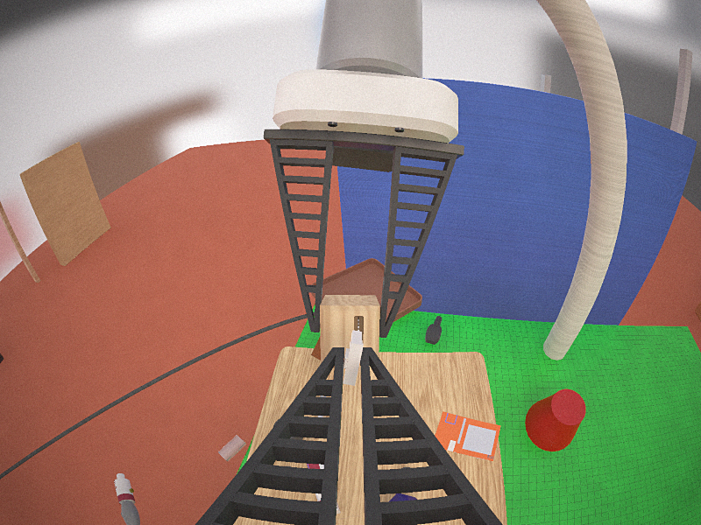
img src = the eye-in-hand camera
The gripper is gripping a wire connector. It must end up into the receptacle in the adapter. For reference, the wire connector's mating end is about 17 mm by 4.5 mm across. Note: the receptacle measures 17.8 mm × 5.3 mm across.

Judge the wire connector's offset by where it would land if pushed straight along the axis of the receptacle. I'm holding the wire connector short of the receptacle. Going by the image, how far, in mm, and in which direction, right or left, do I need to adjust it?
2.7 mm, right

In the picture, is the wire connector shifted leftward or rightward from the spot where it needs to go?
It's shifted leftward.

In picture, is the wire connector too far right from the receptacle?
No

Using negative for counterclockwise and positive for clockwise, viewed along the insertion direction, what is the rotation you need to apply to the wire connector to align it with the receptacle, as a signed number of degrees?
-10°

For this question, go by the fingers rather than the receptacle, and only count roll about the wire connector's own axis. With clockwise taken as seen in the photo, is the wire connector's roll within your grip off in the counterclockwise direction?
No

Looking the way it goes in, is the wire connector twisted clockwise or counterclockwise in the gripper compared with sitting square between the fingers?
It's twisted clockwise in the gripper.
